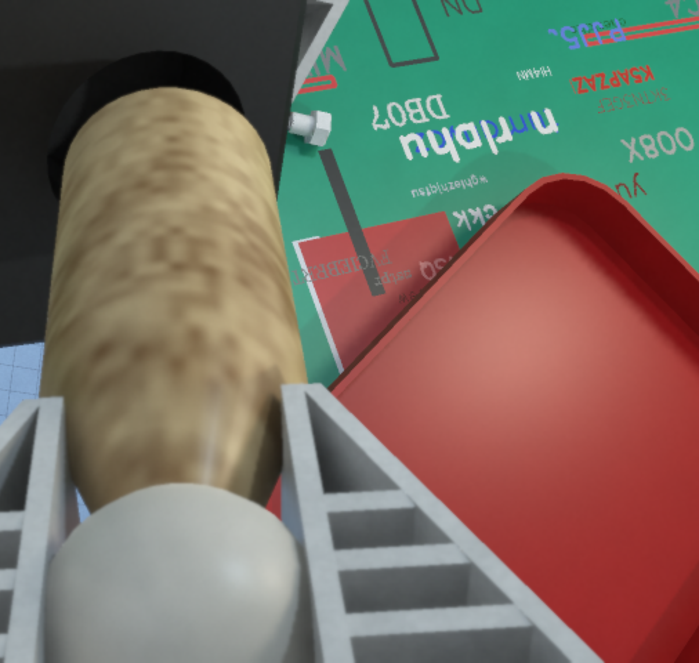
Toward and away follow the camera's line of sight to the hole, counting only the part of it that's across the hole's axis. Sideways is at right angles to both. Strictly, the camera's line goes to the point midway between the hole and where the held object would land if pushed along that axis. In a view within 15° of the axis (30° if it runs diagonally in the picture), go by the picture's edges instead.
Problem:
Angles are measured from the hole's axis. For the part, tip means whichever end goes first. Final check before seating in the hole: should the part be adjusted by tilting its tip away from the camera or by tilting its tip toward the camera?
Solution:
It should be adjusted by tilting its tip 10° toward the camera.
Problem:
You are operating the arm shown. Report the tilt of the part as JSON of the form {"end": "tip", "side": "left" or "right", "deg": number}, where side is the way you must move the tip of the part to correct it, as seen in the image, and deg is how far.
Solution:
{"end": "tip", "side": "left", "deg": 16}
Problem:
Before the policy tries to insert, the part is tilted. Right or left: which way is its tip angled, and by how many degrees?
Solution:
Right, 16 degrees
